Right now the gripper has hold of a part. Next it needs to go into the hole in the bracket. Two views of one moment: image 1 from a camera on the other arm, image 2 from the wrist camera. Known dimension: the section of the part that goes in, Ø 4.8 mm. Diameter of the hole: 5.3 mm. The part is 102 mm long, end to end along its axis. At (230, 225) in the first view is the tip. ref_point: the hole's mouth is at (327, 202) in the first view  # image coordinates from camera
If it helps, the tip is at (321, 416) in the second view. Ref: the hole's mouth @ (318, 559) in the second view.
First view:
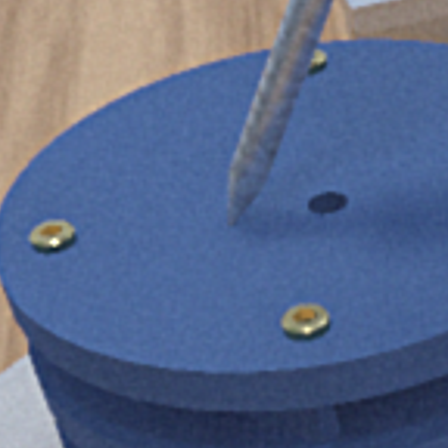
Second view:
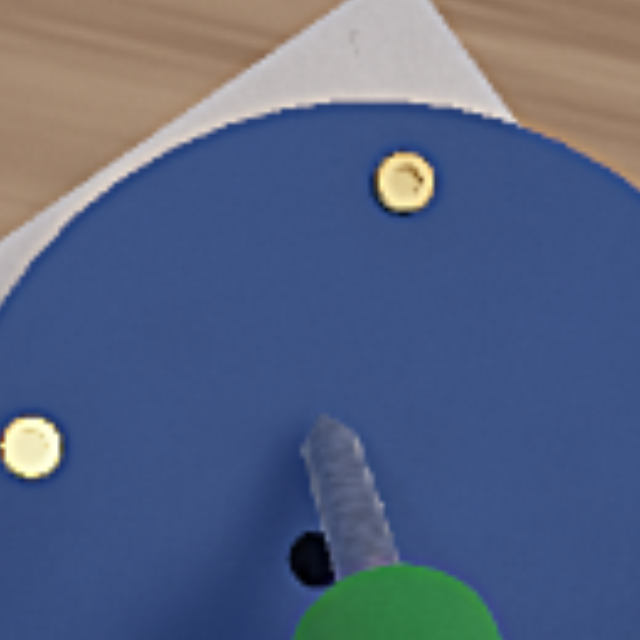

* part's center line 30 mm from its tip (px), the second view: (370, 579)
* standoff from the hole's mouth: 0.3 mm
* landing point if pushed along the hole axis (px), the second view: (320, 416)
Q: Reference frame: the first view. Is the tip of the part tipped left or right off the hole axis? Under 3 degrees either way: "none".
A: left
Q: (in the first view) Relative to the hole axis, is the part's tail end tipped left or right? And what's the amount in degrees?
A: right, 29 degrees
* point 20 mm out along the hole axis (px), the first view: (298, 61)
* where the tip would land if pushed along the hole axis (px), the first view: (230, 227)
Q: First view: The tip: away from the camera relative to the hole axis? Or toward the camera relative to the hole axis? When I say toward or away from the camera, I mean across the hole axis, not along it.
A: toward
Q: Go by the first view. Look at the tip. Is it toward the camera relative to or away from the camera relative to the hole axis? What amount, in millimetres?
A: toward, 1.4 mm
